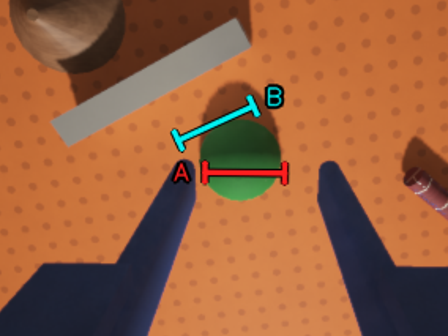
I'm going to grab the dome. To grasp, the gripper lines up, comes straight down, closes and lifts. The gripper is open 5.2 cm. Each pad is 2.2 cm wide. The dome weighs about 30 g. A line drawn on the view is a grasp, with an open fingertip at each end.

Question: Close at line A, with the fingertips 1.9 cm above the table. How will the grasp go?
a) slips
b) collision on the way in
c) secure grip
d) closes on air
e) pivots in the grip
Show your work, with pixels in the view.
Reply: Open fingertips: (205, 172) and (284, 173)
Way in: clear.
The fingers overlap it by 1.0 cm from their tips.
They meet a corner or a slope.
That's too steep for friction to hold.
Answer: a
